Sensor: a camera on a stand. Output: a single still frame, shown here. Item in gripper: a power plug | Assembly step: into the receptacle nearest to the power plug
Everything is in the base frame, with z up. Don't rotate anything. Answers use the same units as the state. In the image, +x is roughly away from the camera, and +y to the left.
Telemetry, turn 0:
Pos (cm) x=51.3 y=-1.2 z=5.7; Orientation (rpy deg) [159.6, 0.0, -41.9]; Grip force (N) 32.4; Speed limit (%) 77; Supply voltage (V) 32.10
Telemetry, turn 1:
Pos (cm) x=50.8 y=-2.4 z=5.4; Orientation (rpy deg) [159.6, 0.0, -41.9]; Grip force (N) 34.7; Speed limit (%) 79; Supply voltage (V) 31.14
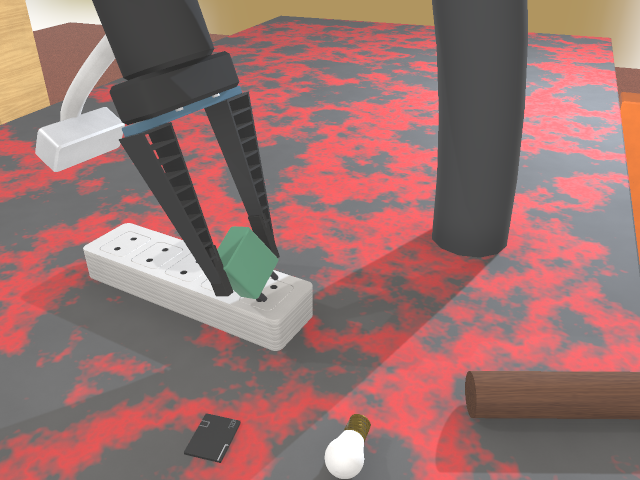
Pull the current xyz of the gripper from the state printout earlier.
x=50.8 y=-2.4 z=5.4
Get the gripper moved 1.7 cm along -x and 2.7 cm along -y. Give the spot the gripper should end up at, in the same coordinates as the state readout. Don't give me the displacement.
x=49.1 y=-5.1 z=5.4
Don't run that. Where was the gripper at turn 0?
x=51.3 y=-1.2 z=5.7
